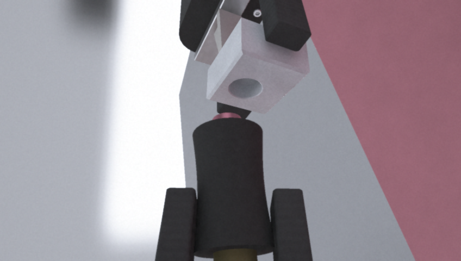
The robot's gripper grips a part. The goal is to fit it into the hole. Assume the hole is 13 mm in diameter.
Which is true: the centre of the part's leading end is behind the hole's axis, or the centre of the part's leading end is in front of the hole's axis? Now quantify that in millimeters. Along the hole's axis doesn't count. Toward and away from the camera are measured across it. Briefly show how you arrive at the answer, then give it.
Tip at x=226, y=120, hole at x=245, y=89
Gap along the axis ≈ 13.5 mm
Pushed straight in, it lands at x=227, y=90
Its miss has a component of 1.5 px away from the viewer
Scale that way ≈ 1.5 px/mm
Offset = 1.5 / 1.5 = 1.0 mm
Answer: behind, 1.0 mm
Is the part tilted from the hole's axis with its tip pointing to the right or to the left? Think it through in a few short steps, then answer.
Tip at x=226, y=120
30 mm back along its center line: x=231, y=198
If it were straight, that would be at x=225, y=198
The difference has a component of 6.4 px to the right
At about 3.02 px/mm, that's 6.4 / 3.02 = 2.1 mm
Its tail end leans asin(2.1 / 30) = 4° that way, so its tip points to the left
Answer: left
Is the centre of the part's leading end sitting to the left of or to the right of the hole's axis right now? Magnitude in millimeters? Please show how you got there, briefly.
Tip at x=226, y=120, hole at x=245, y=89
Gap along the axis ≈ 13.5 mm
Pushed straight in, it lands at x=227, y=90
Its miss has a component of 18.1 px to the left
Scale that way ≈ 2.55 px/mm
Offset = 18.1 / 2.55 = 7.1 mm
Answer: left, 7.1 mm
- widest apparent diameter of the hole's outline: 33 px
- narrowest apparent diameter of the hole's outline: 19 px
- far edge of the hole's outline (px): x=245, y=98
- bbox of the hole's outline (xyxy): [228, 78, 262, 98]
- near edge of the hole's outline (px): x=245, y=78
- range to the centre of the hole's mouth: 13.4 cm
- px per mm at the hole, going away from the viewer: 1.5
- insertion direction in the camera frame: [0.01, -0.87, 0.49]
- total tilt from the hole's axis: 4°
